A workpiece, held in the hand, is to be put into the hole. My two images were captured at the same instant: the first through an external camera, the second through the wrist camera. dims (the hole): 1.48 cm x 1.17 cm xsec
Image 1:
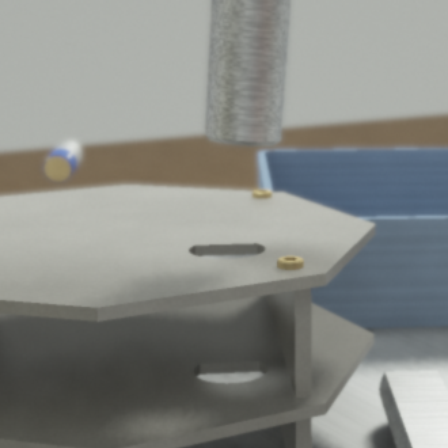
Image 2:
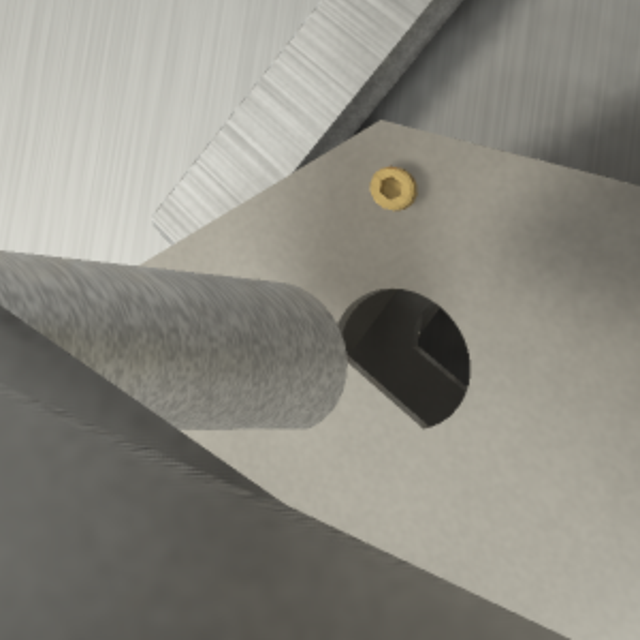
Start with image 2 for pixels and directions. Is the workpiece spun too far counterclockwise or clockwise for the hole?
Counterclockwise
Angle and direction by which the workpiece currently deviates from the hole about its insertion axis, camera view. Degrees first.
8° counterclockwise
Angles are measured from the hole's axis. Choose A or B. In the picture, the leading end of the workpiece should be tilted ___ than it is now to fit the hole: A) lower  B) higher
B
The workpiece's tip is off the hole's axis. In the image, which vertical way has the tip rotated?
Down
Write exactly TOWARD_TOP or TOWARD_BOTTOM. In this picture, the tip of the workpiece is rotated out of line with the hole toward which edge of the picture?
TOWARD_BOTTOM
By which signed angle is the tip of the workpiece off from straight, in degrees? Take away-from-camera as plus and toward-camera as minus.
-5°
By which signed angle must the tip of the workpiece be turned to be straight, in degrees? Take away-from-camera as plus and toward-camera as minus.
+5°
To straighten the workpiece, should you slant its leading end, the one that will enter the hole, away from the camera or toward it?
away
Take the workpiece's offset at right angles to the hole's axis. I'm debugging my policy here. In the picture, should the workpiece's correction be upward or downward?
Downward
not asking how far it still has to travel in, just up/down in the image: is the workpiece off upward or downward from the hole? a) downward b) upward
b
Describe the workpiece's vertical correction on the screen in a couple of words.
Move it down
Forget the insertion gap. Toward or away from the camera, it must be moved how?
Toward the camera
